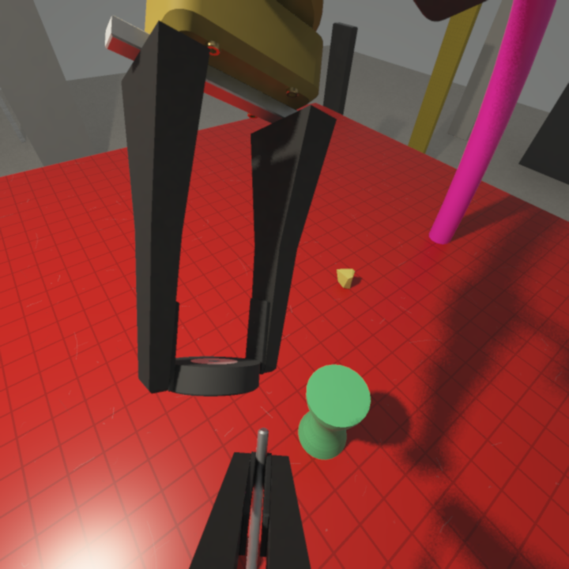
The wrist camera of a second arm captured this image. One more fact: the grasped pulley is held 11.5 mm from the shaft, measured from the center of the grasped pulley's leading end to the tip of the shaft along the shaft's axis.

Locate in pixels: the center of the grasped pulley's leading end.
(212, 386)
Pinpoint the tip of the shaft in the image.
(263, 429)
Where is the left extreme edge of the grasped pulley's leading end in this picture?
(164, 385)
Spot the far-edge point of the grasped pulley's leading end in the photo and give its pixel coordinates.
(216, 378)
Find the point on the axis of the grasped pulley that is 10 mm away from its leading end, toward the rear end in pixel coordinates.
(214, 361)
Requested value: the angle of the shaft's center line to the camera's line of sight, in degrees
62°
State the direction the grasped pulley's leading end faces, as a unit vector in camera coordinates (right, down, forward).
[-0.04, 0.99, -0.13]
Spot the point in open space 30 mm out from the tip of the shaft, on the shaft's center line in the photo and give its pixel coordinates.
(270, 352)
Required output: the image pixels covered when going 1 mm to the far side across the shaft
1.4
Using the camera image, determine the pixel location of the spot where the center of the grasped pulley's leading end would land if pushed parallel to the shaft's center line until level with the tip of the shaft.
(210, 413)
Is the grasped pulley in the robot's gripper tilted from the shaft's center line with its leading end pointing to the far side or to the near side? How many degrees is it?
Near side, 11°
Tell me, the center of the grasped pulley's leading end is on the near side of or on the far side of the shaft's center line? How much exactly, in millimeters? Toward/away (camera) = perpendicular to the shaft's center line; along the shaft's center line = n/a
Far side, 11 mm
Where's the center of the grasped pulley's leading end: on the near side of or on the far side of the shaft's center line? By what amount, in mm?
Far side, 11 mm
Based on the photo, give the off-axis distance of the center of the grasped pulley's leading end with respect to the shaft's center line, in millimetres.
24 mm
